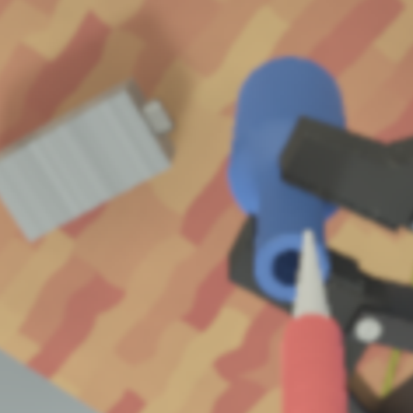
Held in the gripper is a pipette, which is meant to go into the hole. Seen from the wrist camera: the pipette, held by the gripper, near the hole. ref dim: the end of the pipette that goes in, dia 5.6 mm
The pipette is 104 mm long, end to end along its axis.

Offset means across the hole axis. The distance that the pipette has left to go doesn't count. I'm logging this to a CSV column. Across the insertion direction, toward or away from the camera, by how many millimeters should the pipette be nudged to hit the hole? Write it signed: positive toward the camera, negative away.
-7.2
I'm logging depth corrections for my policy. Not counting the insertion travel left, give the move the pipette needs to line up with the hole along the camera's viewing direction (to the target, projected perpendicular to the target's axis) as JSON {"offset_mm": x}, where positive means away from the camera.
{"offset_mm": 7.2}
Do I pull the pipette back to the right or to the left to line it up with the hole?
left
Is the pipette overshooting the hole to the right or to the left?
right
